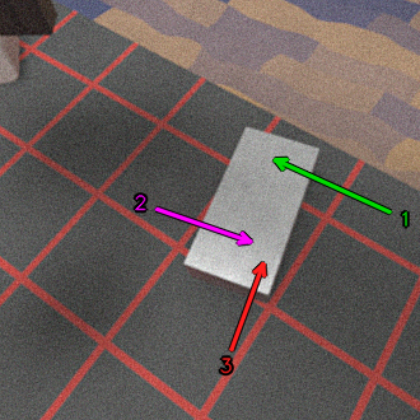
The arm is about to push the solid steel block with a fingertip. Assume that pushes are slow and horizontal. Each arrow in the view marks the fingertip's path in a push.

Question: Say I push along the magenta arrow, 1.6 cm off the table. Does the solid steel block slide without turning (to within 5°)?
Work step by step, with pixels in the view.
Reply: The push goes from [157, 209] to [250, 241].
In the view, it goes mostly right.
The center of mass is at [256, 211].
The push's line passes below the center of mass.
Pushing right, below the center of mass, turns it counterclockwise.
Answer: No.
